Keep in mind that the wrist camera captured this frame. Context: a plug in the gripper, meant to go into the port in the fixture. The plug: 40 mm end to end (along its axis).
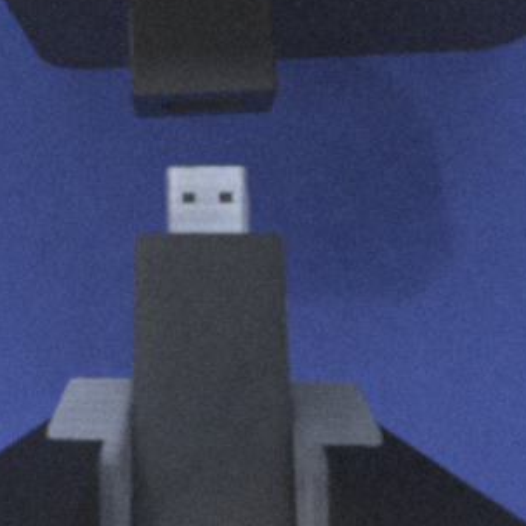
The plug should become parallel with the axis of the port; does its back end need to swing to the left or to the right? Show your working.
Tip at (206, 166)
30 mm back along its center line: (212, 498)
If it were straight, that would be at (224, 498)
The difference has a component of 12.1 px to the left
At about 11.23 px/mm, that's 12.1 / 11.23 = 1.1 mm
Its back end leans asin(1.1 / 30) = 2° that way, so its tip points to the right
Answer: Right
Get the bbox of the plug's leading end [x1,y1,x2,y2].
[166, 164, 247, 169]
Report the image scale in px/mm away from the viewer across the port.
2.6
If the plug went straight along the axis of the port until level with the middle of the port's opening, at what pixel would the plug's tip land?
(203, 104)
